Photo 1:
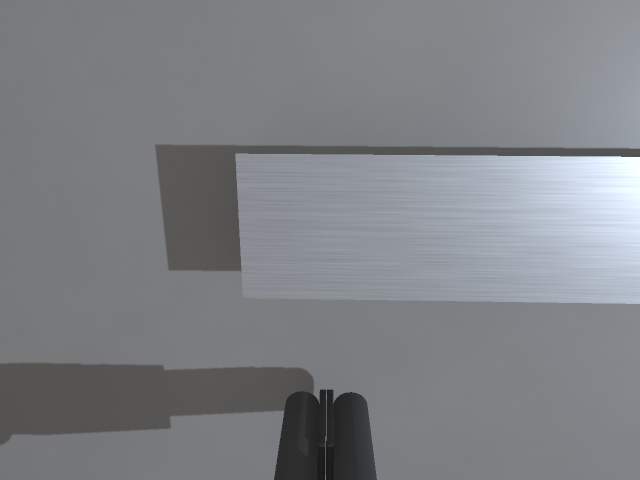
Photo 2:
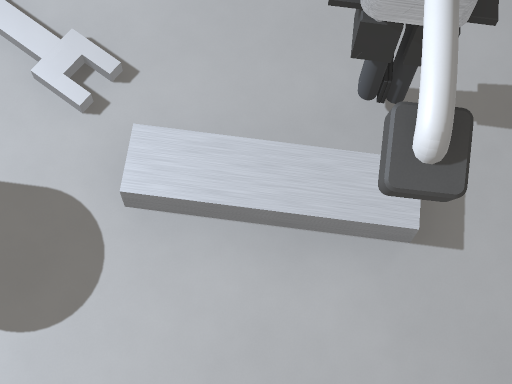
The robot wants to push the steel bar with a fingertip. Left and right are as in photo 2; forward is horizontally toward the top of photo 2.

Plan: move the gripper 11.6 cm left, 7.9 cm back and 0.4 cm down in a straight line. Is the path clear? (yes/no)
no
